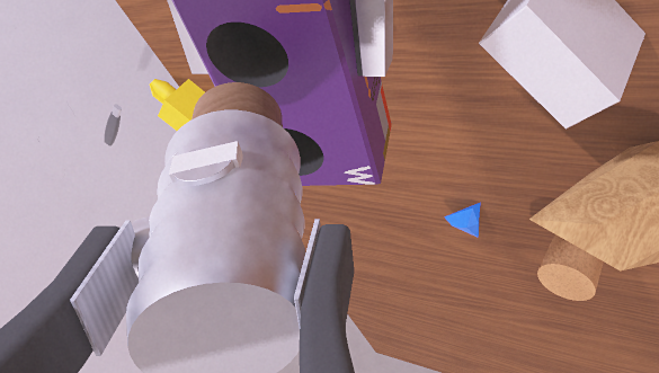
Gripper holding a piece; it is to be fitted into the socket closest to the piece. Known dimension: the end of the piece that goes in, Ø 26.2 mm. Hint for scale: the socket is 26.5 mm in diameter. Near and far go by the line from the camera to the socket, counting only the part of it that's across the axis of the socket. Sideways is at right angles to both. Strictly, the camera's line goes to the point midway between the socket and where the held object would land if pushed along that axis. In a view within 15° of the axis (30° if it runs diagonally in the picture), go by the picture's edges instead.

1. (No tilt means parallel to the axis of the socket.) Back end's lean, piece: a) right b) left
a
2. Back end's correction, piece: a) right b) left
b
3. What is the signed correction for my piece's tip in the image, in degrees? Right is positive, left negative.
9°
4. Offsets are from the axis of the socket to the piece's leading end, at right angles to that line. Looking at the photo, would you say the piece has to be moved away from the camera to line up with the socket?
No
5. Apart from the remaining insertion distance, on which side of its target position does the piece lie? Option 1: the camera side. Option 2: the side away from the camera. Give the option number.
2
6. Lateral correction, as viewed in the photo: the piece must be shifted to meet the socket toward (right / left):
Left
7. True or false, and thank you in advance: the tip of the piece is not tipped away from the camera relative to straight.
False
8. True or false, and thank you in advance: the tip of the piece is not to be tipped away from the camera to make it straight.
True
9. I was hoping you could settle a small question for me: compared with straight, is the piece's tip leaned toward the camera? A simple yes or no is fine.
No
